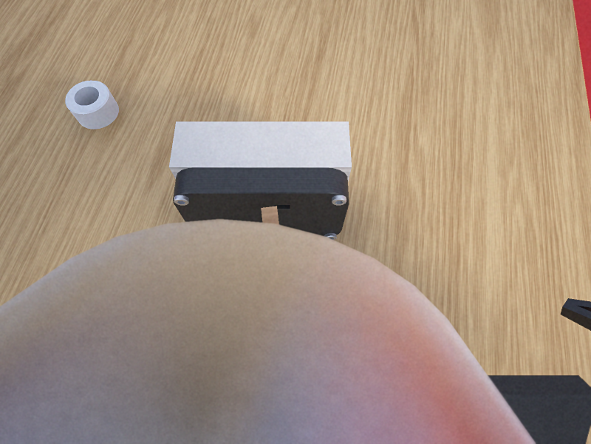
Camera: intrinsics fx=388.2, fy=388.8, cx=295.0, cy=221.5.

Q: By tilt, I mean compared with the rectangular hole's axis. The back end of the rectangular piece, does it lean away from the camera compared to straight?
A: Yes

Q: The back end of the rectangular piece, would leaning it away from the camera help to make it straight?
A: No

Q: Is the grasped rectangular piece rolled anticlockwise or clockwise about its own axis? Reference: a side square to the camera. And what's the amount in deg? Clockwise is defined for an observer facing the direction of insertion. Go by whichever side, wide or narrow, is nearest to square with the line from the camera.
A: Can't tell exactly from this view: somewhere between 13° clockwise and 17° anticlockwise. I'd look again from closer, or from another side.

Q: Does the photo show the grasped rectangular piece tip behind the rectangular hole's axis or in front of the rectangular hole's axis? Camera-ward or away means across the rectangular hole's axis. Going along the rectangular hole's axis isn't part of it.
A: in front

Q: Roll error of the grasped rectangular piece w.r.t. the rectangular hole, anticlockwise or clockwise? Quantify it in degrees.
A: Unclear from this view: probably between 26° clockwise and 4° anticlockwise. I'd look again from closer, or from another side.

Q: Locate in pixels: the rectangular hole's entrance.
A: (282, 207)

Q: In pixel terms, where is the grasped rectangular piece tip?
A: (269, 208)

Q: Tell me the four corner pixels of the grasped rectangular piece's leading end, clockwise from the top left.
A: (261, 207), (276, 206), (277, 208), (261, 210)

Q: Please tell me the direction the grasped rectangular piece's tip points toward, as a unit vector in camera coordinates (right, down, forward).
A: [-0.13, -0.95, 0.27]

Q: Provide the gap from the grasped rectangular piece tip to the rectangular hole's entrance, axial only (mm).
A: 4

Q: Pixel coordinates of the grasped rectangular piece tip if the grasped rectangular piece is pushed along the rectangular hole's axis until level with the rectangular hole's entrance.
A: (269, 200)

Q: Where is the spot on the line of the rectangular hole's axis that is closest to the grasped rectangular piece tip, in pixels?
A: (281, 214)
